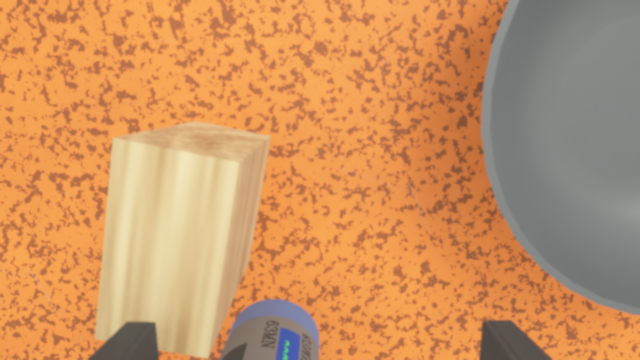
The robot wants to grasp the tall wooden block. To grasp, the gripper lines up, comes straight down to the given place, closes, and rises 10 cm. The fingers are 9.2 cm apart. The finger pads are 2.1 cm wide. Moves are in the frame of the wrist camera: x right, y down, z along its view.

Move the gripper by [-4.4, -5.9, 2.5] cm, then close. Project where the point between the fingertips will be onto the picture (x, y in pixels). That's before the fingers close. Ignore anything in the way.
[194, 152]

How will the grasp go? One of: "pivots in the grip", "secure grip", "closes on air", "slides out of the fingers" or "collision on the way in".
secure grip
